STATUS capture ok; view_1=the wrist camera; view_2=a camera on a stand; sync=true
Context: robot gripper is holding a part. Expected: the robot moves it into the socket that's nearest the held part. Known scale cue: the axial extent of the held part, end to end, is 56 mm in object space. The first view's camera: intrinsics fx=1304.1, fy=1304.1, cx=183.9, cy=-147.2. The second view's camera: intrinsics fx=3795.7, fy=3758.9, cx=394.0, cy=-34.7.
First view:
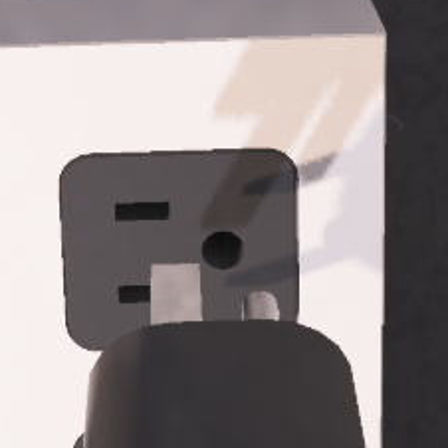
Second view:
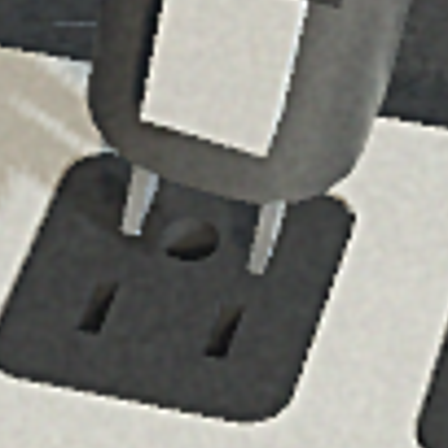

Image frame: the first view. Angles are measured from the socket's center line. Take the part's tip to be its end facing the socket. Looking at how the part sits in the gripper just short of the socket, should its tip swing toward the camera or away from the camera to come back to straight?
Its tip should swing 9.2° away from the camera.
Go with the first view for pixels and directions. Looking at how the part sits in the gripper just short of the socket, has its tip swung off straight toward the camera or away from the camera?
Its tip has swung 9.2° toward the camera.
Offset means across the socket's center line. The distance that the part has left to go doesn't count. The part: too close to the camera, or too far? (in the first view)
Too far
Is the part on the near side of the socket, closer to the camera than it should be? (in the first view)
No
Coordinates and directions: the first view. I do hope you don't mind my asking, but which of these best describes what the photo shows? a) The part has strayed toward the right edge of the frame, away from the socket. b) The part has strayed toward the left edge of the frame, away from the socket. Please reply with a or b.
a
